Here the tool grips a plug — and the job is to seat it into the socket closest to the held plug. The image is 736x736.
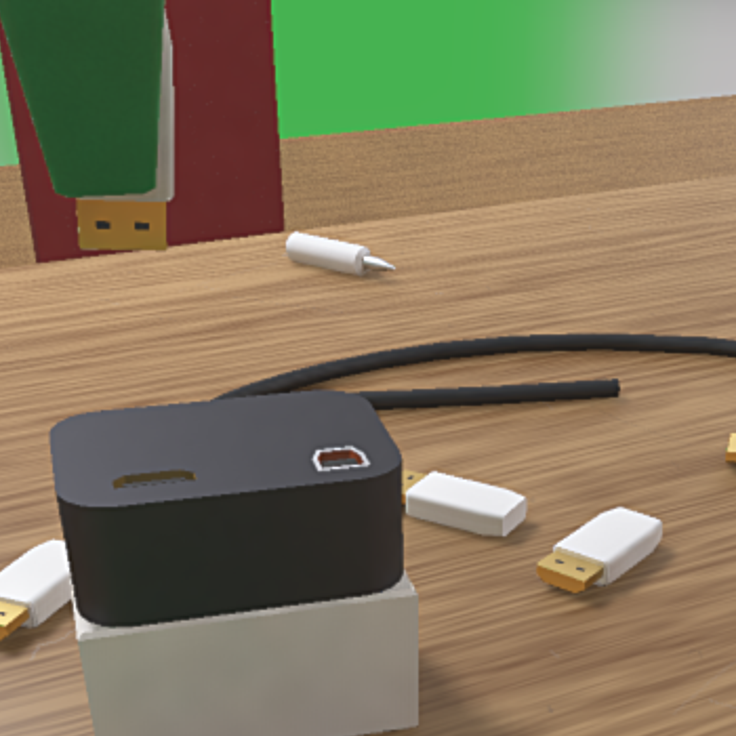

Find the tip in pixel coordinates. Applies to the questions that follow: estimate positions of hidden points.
(122, 244)

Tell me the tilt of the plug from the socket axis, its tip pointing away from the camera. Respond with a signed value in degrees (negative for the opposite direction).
+11.1

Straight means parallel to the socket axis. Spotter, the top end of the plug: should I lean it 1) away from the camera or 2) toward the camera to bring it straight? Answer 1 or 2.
1

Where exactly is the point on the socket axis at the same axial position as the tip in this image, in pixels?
(124, 250)

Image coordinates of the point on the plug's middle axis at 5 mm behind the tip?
(121, 215)

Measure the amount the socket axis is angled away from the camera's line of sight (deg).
65.7°

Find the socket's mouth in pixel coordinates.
(153, 478)

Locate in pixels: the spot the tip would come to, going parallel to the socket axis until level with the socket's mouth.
(152, 469)

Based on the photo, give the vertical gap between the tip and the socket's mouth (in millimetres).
40.4 mm

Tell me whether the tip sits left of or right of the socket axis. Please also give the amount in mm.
Left, 0.1 mm

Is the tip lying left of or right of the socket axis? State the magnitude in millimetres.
Left, 0.1 mm

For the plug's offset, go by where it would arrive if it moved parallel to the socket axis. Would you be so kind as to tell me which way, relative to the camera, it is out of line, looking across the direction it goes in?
Away from the camera

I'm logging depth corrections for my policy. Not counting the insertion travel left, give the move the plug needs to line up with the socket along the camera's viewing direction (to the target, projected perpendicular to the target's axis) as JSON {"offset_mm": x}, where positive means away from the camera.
{"offset_mm": -4.0}

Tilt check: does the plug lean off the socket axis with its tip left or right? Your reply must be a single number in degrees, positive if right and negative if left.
-5.0

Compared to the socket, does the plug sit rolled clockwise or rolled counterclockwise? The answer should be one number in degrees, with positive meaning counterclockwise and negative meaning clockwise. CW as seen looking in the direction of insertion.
-1.8

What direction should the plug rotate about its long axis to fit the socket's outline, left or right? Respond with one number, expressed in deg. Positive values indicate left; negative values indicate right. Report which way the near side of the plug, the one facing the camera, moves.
-1.8
